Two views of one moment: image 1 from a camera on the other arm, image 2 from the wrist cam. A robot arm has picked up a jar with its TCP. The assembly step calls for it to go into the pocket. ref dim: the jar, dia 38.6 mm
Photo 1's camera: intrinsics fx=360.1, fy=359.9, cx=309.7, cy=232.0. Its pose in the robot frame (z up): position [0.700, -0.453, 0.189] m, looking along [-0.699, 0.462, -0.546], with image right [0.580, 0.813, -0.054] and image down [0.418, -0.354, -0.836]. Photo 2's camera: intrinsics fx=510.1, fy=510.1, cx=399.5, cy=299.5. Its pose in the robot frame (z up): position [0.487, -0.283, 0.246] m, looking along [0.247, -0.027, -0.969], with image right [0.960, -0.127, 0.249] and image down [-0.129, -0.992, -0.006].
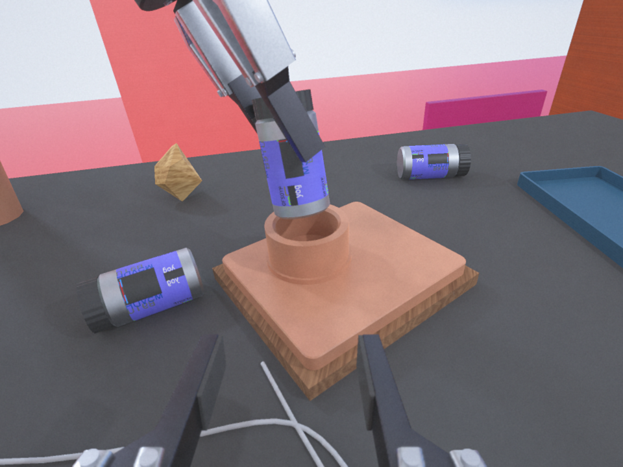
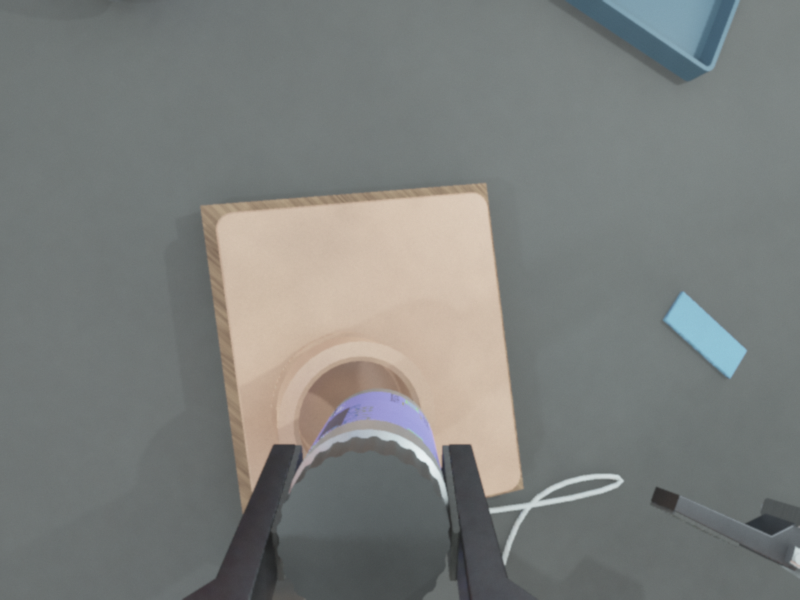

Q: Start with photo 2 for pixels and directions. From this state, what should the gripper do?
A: Tilt the jar's tail end 14° right, pivoting on its leading end. Move the jar 4.6 mm left and 4.6 mm up in the image. Then guide it straight in.
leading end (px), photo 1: [302, 210]
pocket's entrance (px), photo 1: [306, 221]
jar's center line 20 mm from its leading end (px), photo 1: [297, 182]
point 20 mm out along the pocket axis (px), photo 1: [304, 197]
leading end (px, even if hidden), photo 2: [378, 441]
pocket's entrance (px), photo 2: [359, 421]
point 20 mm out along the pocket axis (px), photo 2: [369, 434]
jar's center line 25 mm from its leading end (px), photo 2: [375, 463]
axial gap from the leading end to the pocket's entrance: 13.0 mm
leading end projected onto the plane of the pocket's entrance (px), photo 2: [371, 432]
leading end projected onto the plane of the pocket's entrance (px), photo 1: [303, 226]
